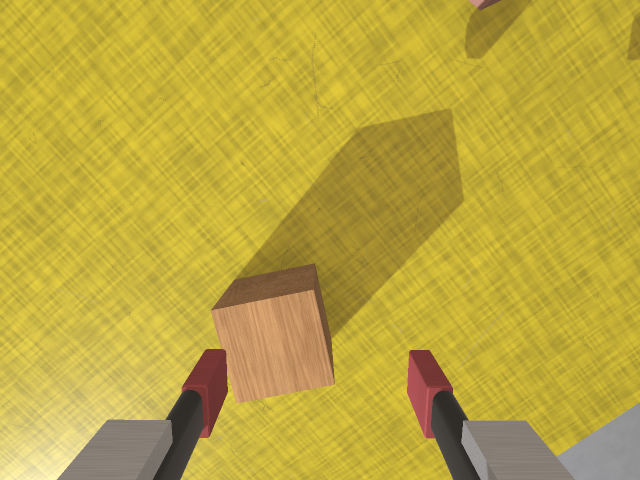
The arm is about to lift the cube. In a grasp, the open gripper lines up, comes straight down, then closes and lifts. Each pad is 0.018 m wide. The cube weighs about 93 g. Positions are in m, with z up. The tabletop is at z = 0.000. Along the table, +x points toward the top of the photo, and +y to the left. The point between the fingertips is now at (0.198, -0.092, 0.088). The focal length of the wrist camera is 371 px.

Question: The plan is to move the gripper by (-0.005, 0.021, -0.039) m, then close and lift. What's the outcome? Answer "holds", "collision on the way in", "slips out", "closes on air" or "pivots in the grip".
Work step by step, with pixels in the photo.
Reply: Open fingertips: (207, 340) and (351, 341)
Their height above the table: 0.048 m
Way in: clear.
The fingers overlap it by 0.006 m from their tips.
Width at the pads: 0.057 m
Once gripped, the pads press on it about 10° from head-on.
Weight: about 93 g
Center of mass: (279, 326), 0.001 m horizontally from the middle of where it's gripped
The pads can hold that.
Answer: holds
